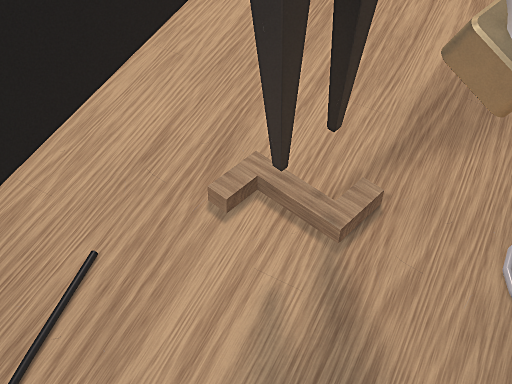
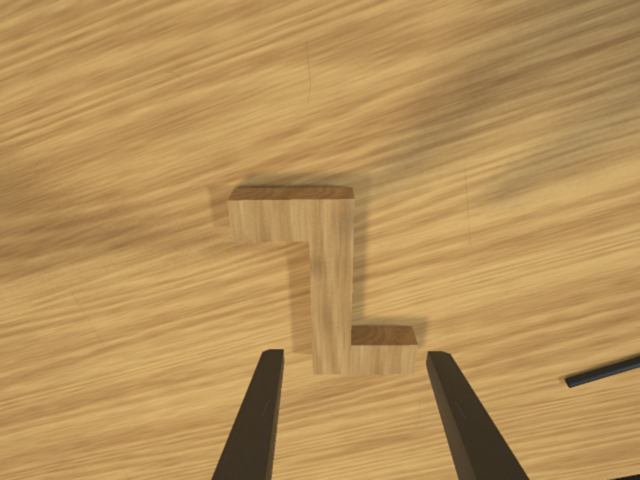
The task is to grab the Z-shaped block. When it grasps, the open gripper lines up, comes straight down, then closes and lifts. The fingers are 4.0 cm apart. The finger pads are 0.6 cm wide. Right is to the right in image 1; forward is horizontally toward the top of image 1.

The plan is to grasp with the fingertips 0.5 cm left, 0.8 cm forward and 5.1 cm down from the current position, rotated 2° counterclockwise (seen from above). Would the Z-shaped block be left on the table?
No
